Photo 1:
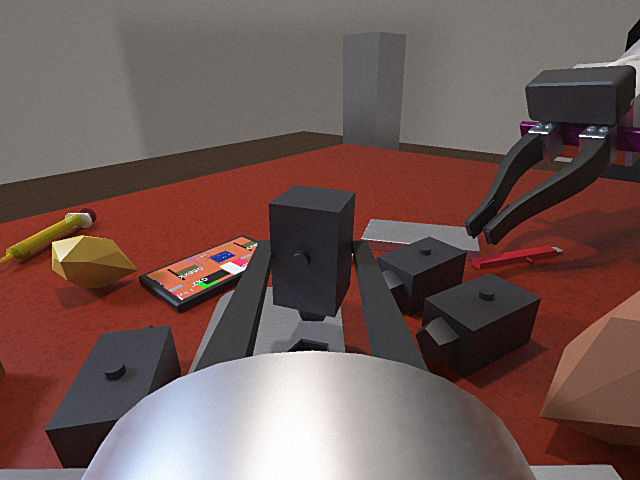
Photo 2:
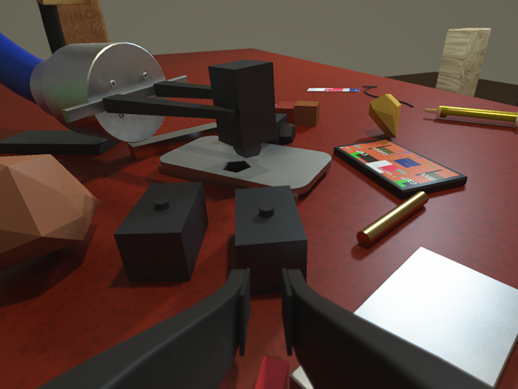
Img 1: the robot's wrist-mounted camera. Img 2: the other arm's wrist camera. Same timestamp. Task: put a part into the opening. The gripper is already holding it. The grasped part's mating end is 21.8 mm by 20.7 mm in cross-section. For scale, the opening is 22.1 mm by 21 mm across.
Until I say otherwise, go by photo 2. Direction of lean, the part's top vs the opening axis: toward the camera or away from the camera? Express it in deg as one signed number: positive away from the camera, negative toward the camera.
-1.6
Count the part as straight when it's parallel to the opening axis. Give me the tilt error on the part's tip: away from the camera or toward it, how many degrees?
Away from the camera, 1.6°
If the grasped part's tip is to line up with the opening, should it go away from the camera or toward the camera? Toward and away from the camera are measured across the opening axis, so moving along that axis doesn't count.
Away
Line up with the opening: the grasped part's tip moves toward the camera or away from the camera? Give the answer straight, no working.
Away
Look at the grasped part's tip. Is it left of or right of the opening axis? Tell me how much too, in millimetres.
10.9 mm right
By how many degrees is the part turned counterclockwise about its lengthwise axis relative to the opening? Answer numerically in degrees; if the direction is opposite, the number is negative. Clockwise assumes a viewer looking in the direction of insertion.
-18.9
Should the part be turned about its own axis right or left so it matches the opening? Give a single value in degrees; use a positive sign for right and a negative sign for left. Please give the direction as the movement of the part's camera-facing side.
18.9
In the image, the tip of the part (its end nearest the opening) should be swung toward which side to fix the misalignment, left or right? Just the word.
left
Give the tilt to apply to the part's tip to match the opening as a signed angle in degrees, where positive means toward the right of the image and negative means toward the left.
-1.6°
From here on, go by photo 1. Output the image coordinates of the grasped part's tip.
(313, 312)
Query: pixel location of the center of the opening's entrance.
(308, 354)
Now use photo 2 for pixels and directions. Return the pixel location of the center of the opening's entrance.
(236, 166)
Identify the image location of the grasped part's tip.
(249, 153)
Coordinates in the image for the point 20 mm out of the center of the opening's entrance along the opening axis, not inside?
(234, 142)
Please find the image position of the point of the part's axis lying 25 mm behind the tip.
(245, 121)
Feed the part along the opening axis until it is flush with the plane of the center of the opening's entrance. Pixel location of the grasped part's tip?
(250, 170)
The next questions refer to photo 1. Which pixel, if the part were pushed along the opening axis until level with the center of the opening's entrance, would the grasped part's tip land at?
(314, 334)
